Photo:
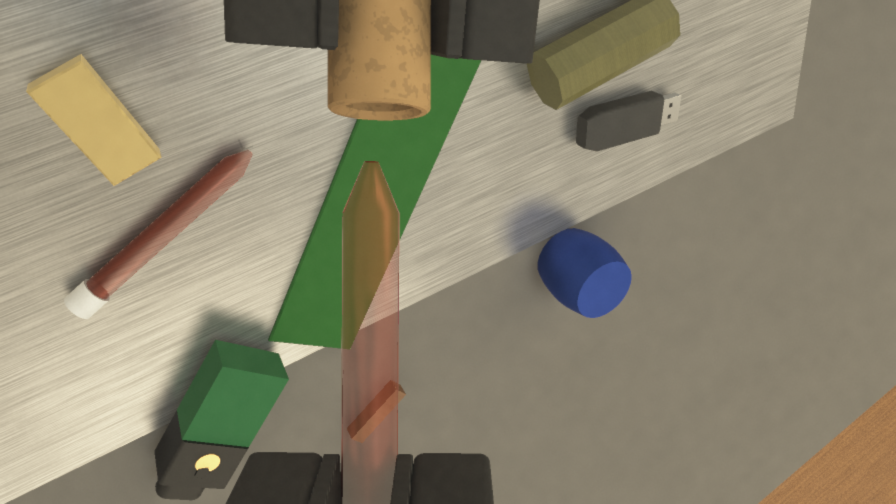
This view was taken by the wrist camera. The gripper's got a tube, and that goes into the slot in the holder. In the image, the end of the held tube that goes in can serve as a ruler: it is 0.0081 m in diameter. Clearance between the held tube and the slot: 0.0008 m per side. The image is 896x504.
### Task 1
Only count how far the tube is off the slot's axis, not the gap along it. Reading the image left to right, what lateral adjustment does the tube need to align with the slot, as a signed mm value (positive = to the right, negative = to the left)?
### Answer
+1.1 mm
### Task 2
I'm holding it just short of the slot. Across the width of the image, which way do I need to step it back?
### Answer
To the right.
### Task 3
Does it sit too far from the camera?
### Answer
Yes.
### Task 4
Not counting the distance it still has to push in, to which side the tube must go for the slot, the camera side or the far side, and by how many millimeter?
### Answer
To the camera side, 1.8 mm.
